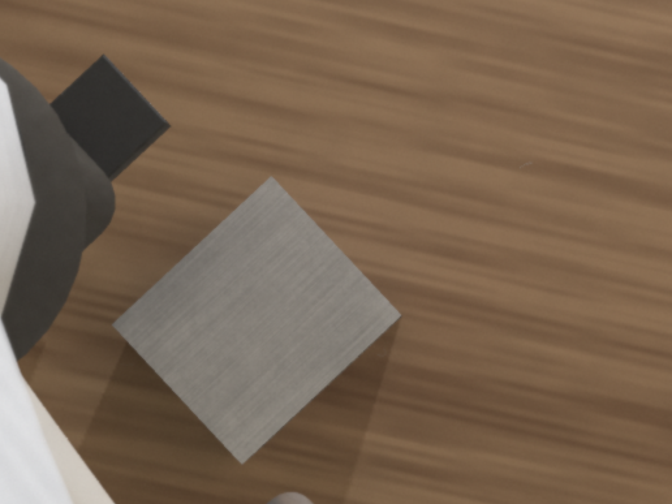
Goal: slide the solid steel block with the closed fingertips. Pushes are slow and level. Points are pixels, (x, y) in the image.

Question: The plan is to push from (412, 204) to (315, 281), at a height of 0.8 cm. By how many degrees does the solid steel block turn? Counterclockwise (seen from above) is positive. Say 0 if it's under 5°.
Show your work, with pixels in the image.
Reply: In the image, it goes mostly left.
The center of mass is at (262, 320).
The push's line passes through the center of mass.
Pushing left, through the center of mass, slides it with almost no turn.
Answer: 0
